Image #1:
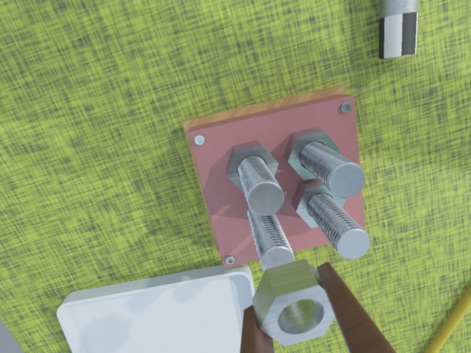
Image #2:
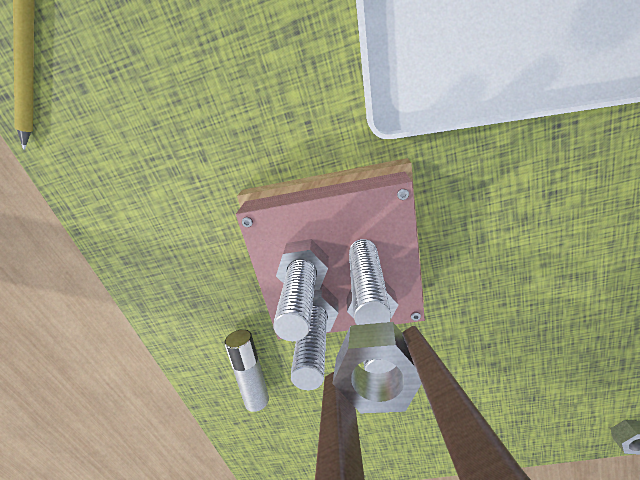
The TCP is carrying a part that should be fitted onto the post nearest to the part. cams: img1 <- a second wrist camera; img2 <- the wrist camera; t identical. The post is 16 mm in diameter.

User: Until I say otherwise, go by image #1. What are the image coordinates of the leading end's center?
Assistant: [288, 288]

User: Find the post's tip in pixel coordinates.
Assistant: [278, 262]

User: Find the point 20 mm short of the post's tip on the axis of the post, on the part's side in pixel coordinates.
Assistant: [288, 291]

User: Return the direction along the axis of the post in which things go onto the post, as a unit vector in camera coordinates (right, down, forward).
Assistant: [-0.08, -0.31, 0.95]

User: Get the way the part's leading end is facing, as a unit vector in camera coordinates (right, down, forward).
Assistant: [-0.17, -0.43, 0.89]

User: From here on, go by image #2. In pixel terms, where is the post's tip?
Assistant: [372, 317]

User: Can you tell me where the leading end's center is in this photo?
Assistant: [376, 354]

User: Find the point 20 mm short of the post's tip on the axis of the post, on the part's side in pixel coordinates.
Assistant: [377, 353]

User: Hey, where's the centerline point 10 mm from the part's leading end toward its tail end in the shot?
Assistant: [377, 373]

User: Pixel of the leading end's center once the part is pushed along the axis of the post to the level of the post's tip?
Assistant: [371, 318]

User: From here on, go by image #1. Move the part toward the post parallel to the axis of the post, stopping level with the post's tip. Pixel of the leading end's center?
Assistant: [278, 260]

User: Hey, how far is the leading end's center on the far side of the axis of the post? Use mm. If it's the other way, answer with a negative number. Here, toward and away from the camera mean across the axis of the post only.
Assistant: -1

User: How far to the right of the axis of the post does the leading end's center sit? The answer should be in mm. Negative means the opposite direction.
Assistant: 1

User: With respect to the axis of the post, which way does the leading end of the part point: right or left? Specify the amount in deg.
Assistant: 2° left

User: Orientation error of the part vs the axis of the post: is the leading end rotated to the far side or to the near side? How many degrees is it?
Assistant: 9° to the near side

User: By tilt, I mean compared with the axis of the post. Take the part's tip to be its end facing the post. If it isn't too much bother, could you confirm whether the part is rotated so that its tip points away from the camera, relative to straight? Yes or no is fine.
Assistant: No

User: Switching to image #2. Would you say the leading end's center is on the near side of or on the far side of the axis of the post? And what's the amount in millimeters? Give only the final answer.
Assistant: 1 mm to the far side

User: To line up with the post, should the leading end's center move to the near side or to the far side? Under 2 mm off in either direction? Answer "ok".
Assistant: ok
